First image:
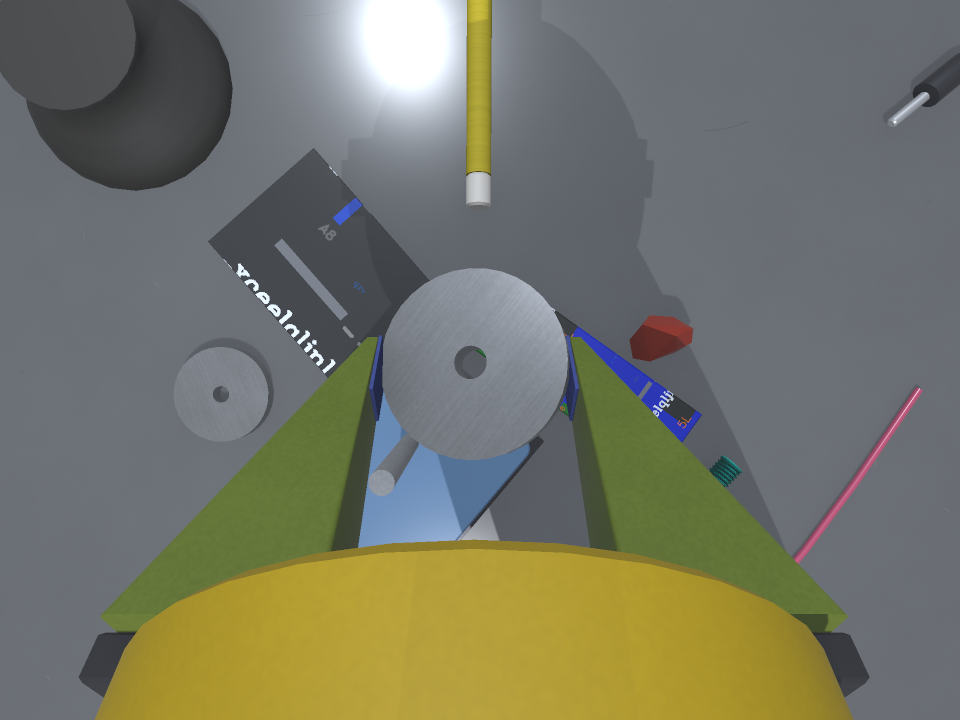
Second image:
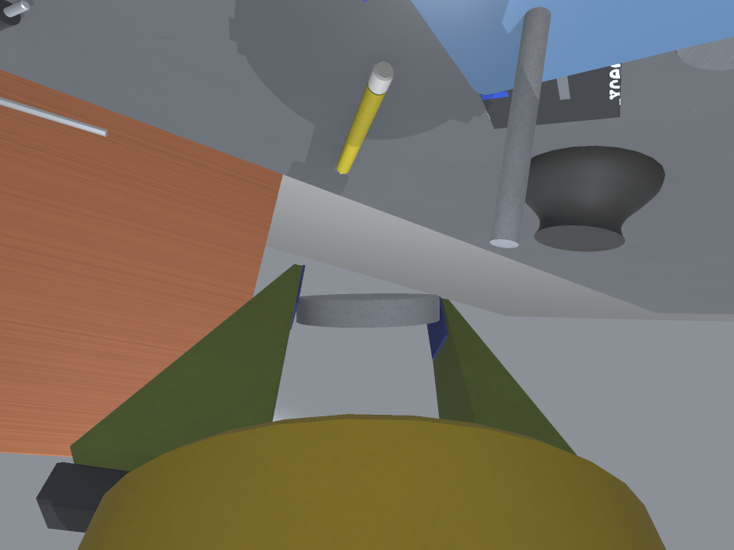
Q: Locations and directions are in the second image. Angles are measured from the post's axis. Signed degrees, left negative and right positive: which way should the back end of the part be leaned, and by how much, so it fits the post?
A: -11°

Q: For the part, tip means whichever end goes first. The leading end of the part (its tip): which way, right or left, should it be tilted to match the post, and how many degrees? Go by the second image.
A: Right, 11°

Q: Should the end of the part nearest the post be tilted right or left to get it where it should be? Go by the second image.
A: right

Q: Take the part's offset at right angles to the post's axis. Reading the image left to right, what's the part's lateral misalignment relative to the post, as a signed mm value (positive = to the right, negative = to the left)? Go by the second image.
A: -30.3 mm

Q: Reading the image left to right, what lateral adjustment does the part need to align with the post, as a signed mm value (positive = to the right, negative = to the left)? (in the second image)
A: +30.3 mm

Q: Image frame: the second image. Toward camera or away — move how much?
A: 19.5 mm toward the camera.

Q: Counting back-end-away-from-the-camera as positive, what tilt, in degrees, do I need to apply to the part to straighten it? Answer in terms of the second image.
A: -11 degrees

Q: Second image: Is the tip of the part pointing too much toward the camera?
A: Yes

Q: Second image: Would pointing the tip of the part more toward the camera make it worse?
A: Yes
